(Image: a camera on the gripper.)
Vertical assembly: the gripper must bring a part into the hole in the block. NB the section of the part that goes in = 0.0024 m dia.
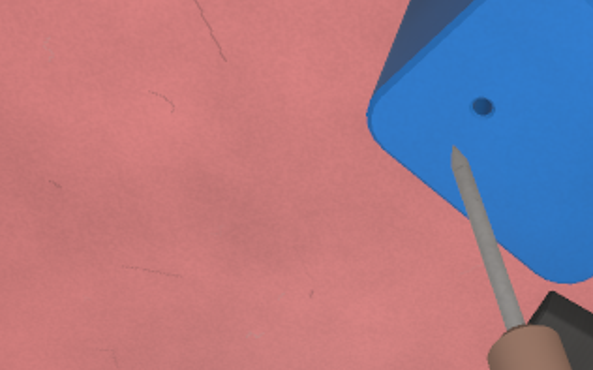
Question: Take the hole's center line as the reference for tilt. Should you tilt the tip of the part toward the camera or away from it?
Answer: away

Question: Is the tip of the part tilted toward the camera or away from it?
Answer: toward

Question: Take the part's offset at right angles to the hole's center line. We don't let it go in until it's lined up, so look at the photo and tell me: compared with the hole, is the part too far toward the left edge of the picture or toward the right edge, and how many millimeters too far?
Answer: Toward the left edge, 3 mm

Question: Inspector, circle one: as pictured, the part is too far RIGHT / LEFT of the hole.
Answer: Left

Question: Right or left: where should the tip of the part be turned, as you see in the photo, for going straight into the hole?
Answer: right

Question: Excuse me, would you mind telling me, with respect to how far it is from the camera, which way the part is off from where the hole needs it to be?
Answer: Too far from the camera

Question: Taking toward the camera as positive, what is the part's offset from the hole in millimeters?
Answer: -2 mm
